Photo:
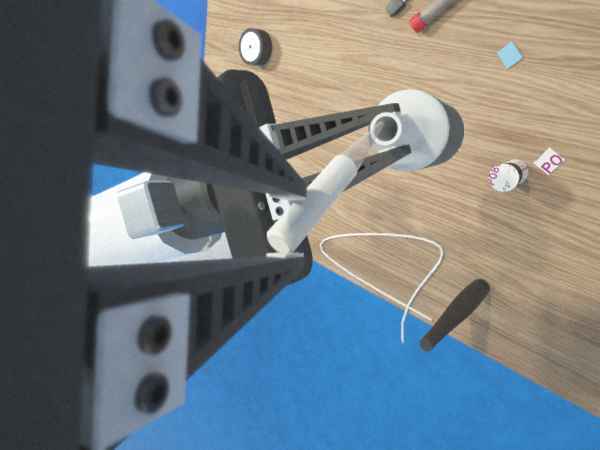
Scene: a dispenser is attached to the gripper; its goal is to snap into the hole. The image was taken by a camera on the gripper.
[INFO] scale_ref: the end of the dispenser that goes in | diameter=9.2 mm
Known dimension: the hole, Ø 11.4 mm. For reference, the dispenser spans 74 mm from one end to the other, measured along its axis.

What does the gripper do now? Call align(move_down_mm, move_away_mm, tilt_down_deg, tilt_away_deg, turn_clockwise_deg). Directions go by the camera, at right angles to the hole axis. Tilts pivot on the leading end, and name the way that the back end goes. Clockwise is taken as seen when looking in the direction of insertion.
align(2.1, 4.2, -34, -7, 0)
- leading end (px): (382, 123)
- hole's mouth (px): (385, 128)
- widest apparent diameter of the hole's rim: 26 px
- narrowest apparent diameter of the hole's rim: 24 px
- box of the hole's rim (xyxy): [373, 116, 397, 141]
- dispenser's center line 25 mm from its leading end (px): (352, 157)
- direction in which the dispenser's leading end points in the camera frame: [0.55, -0.65, 0.53]
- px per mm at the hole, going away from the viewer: 2.1
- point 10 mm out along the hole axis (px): (378, 128)
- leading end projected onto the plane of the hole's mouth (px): (395, 125)
